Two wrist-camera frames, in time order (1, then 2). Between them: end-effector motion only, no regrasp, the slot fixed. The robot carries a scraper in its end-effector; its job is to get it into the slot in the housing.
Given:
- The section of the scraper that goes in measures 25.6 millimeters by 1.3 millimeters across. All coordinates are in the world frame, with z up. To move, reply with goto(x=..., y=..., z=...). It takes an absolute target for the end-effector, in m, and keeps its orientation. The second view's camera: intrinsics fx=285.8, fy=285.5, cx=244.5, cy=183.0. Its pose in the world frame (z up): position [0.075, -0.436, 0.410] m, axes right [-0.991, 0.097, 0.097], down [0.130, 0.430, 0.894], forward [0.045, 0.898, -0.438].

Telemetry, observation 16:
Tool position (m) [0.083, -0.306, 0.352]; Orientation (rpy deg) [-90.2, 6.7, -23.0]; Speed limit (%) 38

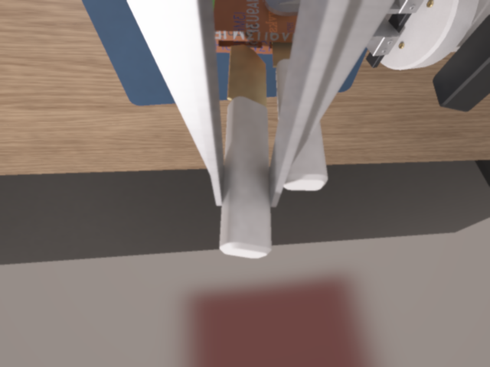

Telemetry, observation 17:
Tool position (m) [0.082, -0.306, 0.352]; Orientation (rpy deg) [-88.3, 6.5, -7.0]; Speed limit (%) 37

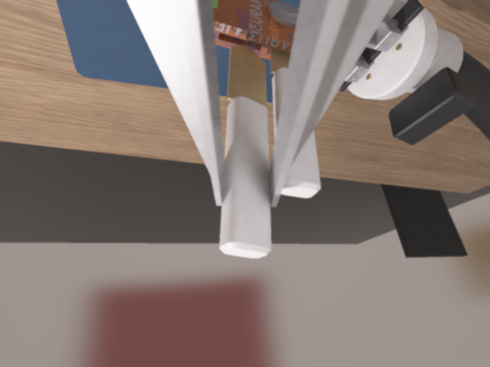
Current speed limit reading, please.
37%
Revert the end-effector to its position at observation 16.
goto(x=0.083, y=-0.306, z=0.352)
